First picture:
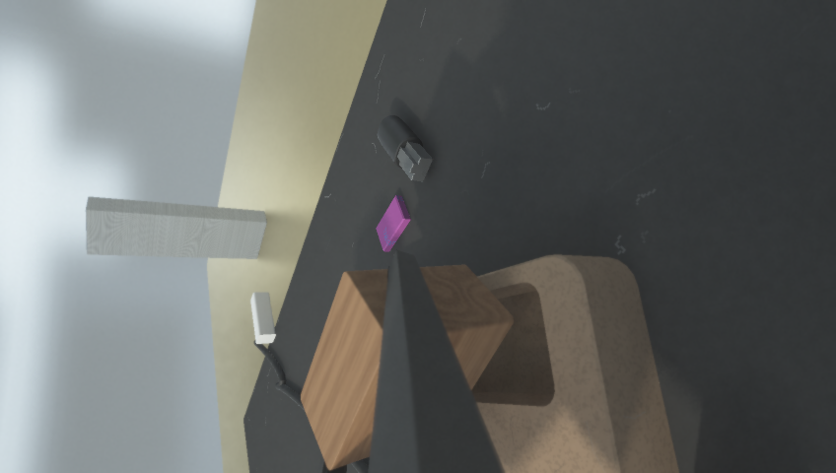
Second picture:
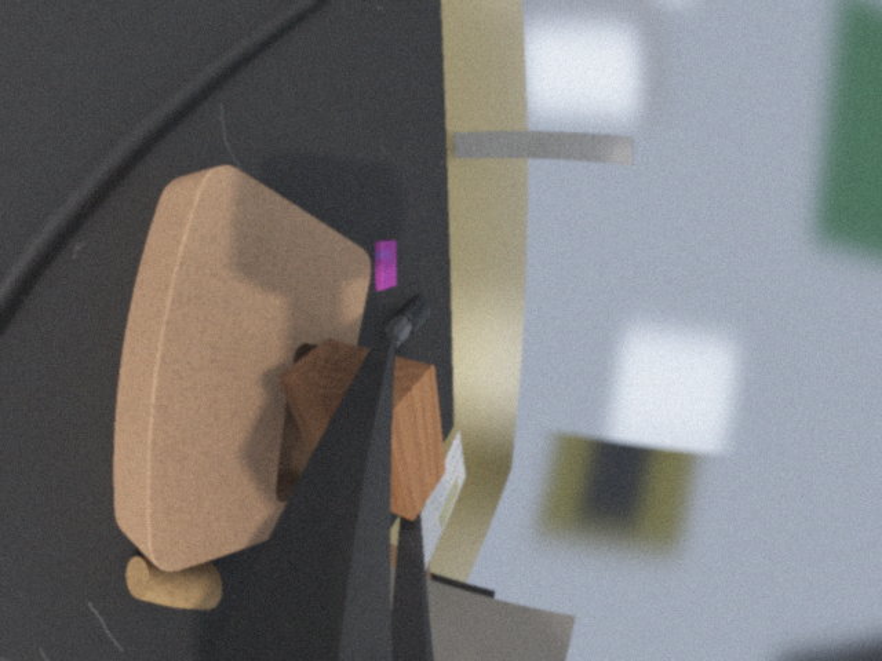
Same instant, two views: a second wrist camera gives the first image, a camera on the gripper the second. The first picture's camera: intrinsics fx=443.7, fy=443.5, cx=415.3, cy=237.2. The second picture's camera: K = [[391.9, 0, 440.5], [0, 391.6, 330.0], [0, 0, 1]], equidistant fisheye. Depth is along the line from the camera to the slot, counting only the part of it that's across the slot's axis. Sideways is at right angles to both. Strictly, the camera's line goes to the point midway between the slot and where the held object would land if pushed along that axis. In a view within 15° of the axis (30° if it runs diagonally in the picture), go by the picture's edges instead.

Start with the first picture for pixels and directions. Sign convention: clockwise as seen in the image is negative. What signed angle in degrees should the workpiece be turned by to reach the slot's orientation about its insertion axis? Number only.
-39
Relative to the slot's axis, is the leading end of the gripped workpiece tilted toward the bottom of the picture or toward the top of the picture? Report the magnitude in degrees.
4° up
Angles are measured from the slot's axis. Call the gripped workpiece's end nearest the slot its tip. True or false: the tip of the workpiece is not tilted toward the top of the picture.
False
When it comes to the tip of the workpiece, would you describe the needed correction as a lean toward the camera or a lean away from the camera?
Toward
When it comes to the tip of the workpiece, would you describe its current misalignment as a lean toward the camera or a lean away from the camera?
Away
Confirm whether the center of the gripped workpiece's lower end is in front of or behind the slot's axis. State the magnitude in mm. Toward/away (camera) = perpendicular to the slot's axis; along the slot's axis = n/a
5.3 mm behind
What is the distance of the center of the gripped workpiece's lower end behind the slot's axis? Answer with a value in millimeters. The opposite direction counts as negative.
5.3
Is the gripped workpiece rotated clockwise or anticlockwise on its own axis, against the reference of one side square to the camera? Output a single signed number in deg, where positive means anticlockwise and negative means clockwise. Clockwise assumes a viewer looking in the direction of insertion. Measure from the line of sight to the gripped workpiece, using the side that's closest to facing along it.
36
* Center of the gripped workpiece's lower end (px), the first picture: (454, 349)
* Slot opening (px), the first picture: (476, 347)
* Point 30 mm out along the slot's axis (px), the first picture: (389, 356)
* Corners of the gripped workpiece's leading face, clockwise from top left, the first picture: (464, 262), (515, 319), (445, 432), (408, 372)
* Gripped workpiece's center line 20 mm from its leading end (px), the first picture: (401, 360)
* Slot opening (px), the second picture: (312, 424)
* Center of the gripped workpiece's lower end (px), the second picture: (324, 412)
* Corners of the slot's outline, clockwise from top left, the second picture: (296, 341), (349, 351), (327, 488), (274, 505)
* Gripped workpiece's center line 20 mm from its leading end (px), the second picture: (368, 430)
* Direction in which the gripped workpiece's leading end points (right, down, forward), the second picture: [-0.88, -0.18, 0.43]
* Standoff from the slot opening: 4.2 mm
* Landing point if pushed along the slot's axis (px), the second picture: (314, 409)
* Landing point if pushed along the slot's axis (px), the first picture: (465, 348)
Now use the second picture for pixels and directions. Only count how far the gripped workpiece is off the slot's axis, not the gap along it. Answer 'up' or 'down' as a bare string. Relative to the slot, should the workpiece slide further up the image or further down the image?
down
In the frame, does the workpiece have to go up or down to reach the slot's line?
It has to go down in the frame.
